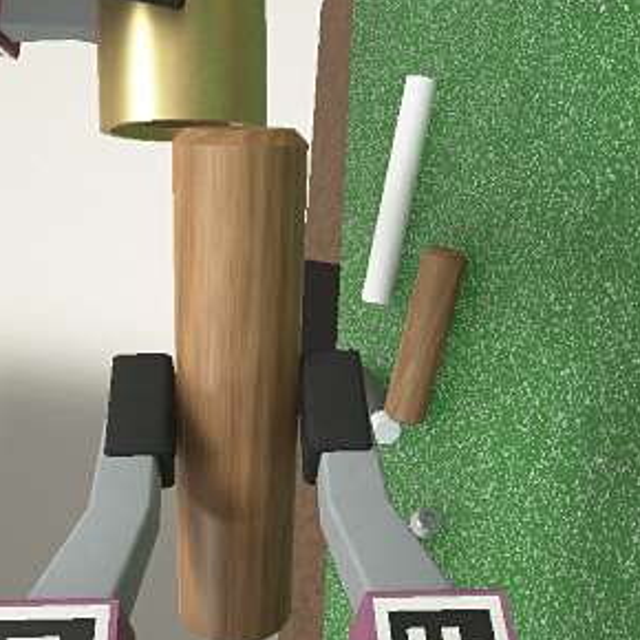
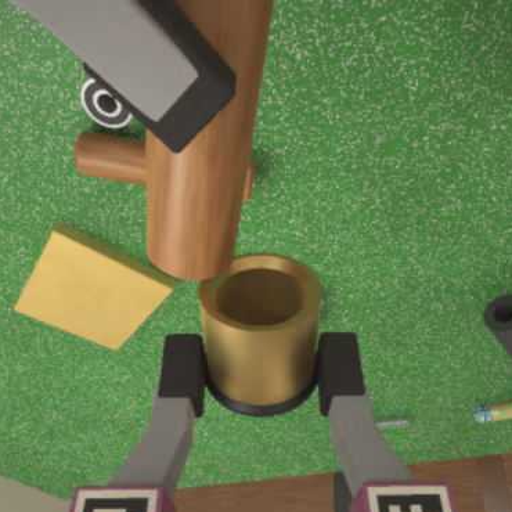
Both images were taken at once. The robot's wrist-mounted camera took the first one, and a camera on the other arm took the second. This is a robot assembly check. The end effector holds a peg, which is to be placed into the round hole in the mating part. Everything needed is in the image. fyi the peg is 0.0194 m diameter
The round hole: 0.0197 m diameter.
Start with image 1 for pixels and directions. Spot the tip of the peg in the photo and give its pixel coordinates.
(240, 127)

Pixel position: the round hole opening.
(183, 132)

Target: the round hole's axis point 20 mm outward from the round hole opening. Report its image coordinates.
(185, 256)

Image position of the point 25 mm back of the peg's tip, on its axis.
(238, 299)

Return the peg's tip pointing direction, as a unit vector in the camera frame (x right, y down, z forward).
[0.01, -0.96, -0.29]

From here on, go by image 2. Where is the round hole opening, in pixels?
(260, 288)

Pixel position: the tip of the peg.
(190, 258)

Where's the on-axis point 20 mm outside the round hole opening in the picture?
(259, 205)

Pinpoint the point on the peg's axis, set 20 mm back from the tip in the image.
(196, 177)

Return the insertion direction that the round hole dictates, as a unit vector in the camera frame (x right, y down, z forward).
[0.00, 0.71, 0.71]

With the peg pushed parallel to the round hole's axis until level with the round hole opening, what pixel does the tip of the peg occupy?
(191, 264)

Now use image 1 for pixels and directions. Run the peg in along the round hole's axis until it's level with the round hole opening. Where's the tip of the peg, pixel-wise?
(240, 116)

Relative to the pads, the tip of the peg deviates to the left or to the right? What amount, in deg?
1.7° right

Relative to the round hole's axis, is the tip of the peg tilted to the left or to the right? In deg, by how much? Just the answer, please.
0.7° right

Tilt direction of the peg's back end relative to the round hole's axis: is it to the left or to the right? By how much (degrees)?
0.7° left

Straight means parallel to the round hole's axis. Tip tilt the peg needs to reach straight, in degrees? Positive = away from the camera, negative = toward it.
+10.0°

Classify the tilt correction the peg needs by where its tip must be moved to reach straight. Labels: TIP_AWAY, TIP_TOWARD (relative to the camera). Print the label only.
TIP_AWAY

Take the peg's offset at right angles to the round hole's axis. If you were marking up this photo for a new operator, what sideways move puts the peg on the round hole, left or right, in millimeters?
Left, 8.5 mm

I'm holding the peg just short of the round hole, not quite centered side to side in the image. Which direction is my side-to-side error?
Rightward.

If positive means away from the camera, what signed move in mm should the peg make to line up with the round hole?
+15.9 mm

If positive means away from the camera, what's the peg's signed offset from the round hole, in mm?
-15.9 mm
